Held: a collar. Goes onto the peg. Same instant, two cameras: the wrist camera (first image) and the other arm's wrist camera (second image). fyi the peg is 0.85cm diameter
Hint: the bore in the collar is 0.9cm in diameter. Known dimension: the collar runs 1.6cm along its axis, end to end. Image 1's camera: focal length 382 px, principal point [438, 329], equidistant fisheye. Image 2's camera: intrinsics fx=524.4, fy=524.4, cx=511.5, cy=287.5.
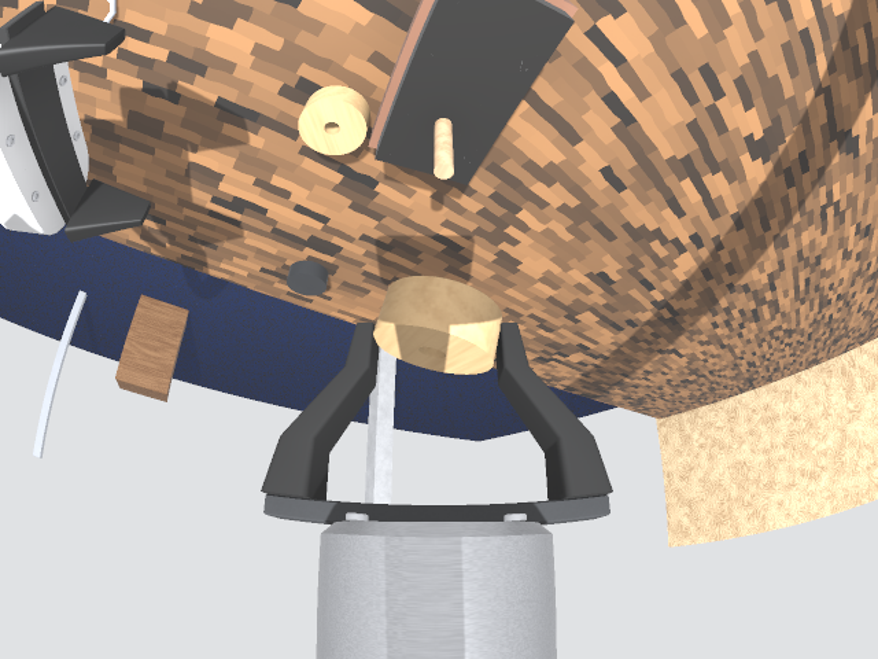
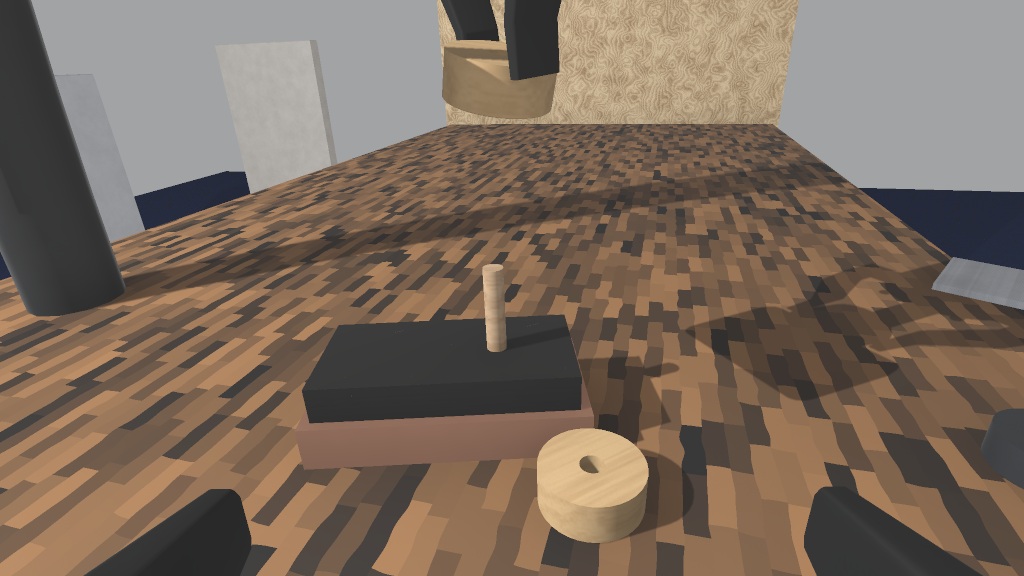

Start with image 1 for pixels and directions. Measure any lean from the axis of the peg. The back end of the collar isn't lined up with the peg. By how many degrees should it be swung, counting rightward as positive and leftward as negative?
+13.4°

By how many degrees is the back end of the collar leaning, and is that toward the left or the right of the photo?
13.4°, toward the left.

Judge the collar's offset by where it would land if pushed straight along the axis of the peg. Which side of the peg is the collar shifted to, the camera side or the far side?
The far side, 4.8 mm.

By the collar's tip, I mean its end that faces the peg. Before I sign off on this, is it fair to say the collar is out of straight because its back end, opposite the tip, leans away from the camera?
Yes

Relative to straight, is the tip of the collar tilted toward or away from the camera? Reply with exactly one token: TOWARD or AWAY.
TOWARD
